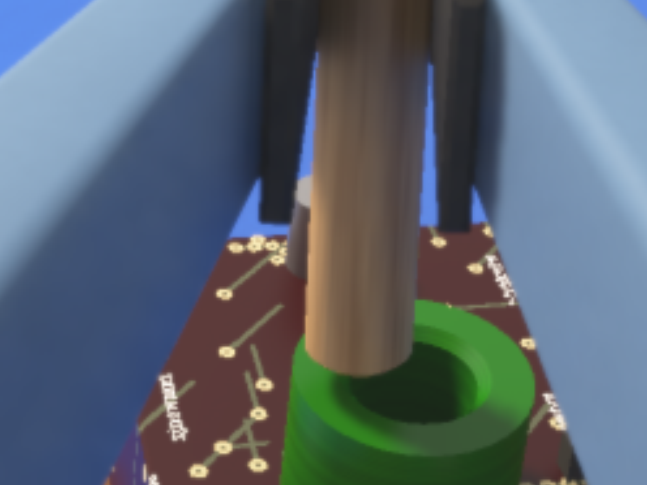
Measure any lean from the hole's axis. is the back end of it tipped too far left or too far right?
left
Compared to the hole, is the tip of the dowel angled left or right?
Right.
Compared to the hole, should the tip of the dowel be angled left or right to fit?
Left.
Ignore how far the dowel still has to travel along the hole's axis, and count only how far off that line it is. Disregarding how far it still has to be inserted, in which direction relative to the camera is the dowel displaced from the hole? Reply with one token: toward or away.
toward
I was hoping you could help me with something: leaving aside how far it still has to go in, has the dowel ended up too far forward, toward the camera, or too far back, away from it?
forward
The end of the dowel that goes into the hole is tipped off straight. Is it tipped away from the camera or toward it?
toward
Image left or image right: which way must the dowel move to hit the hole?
Image right
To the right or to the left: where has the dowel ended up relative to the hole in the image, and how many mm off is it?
To the left, 5 mm
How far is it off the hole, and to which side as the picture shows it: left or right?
5 mm to the left
